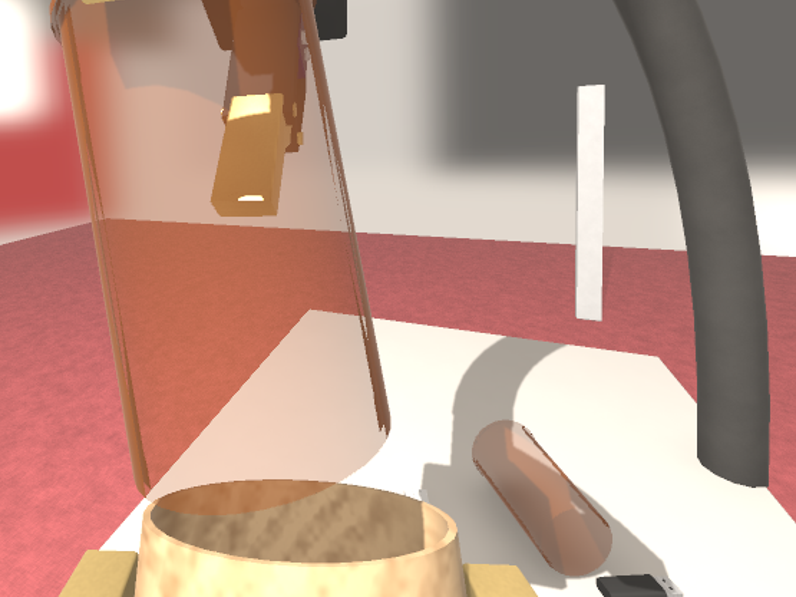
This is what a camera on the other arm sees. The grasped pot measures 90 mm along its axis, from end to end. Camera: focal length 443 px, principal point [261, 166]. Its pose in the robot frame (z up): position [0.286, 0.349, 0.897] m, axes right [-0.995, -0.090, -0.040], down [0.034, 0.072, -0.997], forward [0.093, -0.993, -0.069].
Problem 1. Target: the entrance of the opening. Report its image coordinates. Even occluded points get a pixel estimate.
[296, 509]
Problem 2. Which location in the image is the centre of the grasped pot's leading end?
[263, 432]
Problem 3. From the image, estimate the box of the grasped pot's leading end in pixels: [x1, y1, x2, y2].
[134, 383, 390, 514]
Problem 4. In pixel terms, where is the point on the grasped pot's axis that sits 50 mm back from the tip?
[220, 188]
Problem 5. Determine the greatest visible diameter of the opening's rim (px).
297 px
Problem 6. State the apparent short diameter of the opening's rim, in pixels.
81 px
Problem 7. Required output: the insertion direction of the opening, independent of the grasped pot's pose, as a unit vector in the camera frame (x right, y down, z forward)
[-0.02, 0.90, -0.43]
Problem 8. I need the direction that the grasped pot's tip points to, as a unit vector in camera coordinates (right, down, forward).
[0.19, 0.97, -0.15]
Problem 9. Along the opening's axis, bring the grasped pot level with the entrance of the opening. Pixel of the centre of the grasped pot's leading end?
[262, 507]
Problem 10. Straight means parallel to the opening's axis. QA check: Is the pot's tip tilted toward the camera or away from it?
The tip is tilted 18° away from the camera.
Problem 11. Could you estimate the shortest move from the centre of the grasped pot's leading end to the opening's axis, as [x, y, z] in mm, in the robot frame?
[-6.4, 0.6, 0.3]
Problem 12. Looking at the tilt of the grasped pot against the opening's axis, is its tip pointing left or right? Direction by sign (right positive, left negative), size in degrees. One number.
11
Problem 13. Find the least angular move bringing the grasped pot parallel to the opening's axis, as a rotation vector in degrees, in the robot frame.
[18, -9, -5]
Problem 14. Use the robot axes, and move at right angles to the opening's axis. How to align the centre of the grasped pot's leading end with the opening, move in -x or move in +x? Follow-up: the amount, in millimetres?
-x, 6.4 mm
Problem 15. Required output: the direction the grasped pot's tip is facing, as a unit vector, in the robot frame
[-0.17, 0.20, -0.97]
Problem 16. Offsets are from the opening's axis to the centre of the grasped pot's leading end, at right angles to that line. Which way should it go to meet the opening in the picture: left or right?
Right
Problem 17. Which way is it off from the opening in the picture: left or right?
Left
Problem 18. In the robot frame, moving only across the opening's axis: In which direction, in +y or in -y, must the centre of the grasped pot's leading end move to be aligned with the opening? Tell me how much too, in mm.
+y, 0.6 mm
